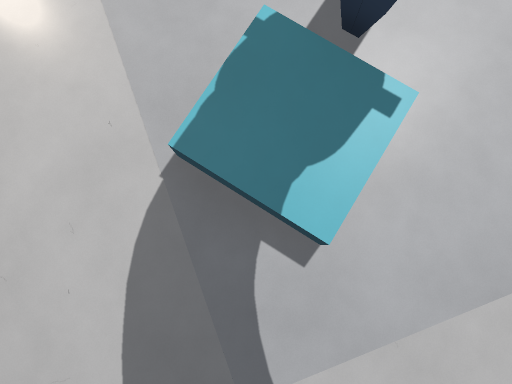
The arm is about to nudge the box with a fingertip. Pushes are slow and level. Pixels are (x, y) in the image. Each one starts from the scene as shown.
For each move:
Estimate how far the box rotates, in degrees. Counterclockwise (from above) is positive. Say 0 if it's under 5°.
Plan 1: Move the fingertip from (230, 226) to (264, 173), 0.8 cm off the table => 0
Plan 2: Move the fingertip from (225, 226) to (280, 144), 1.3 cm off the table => 0
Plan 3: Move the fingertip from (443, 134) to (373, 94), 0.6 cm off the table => 16
